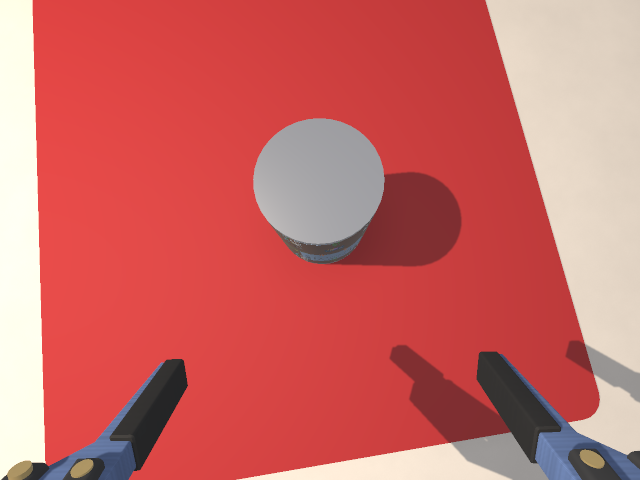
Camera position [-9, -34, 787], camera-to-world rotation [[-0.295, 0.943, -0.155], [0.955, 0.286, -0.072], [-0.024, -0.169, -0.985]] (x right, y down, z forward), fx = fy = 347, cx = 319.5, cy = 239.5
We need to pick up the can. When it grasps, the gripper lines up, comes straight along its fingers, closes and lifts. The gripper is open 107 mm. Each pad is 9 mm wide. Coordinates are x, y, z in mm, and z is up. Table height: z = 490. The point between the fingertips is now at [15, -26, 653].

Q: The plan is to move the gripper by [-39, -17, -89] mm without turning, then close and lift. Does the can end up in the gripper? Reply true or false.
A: false

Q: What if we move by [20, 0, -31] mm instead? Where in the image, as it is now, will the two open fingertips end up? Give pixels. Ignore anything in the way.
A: [198, 402] and [437, 397]

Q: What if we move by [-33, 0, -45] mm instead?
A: [244, 290] and [453, 284]

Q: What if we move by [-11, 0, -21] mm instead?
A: [214, 337] and [462, 331]

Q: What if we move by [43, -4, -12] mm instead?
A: [151, 474] and [428, 469]

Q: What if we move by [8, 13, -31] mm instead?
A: [234, 384] and [472, 379]
